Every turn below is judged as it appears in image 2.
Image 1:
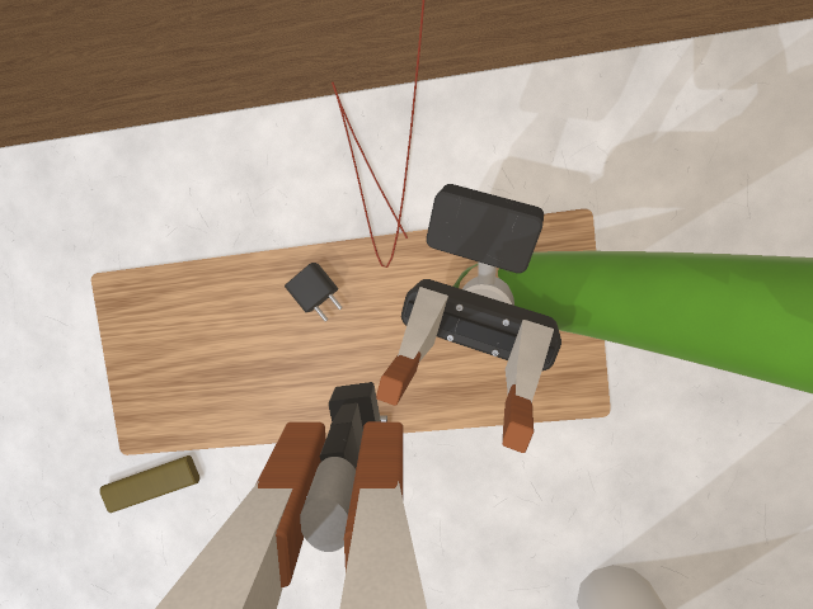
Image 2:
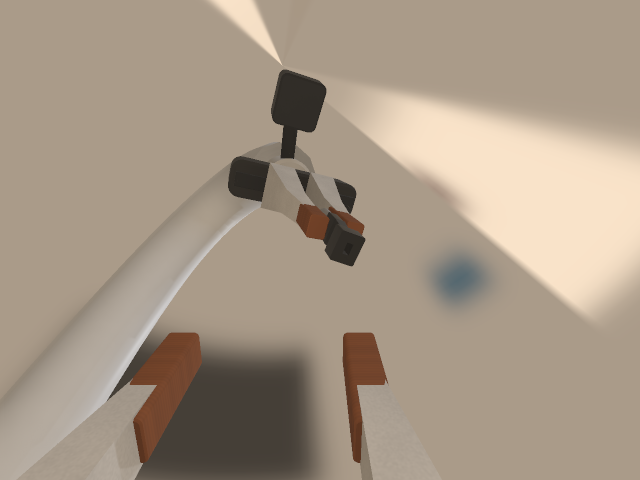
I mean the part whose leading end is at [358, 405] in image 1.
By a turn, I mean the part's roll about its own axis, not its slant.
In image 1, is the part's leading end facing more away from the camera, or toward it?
Away

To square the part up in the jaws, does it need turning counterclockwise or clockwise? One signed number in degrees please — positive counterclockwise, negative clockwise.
8.7

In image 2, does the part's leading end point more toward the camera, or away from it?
Toward
